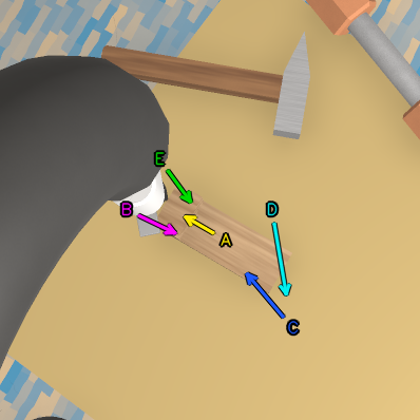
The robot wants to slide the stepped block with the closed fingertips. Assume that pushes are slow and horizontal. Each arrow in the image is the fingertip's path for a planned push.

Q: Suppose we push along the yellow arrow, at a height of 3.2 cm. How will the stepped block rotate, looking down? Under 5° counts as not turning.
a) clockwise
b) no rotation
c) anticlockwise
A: b
